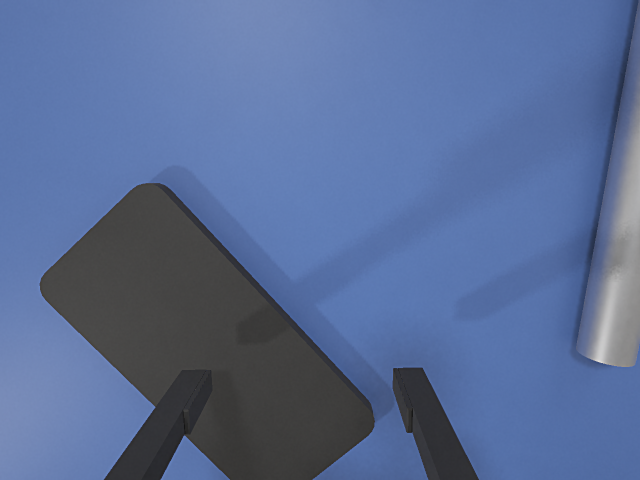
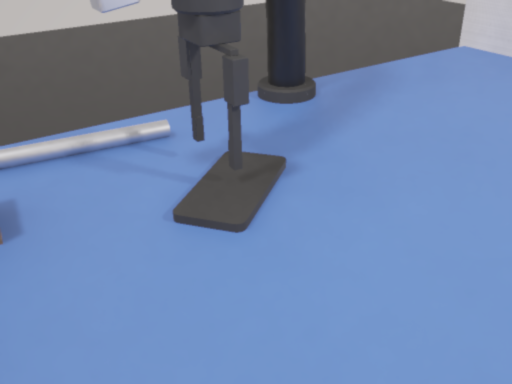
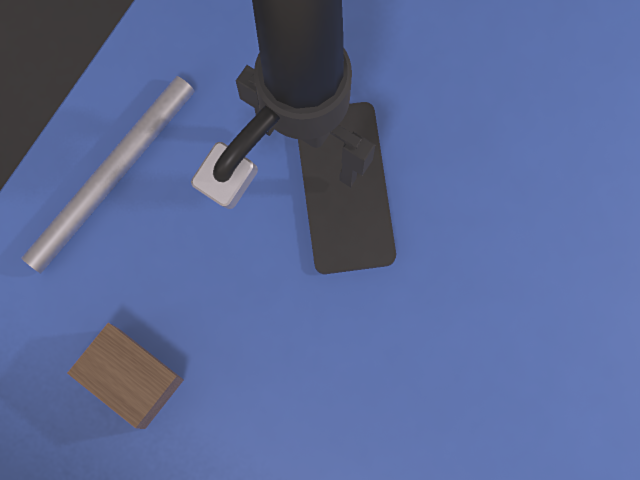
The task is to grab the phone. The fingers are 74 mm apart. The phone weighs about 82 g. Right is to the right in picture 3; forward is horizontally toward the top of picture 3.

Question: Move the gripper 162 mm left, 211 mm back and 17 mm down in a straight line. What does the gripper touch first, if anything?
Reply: The block
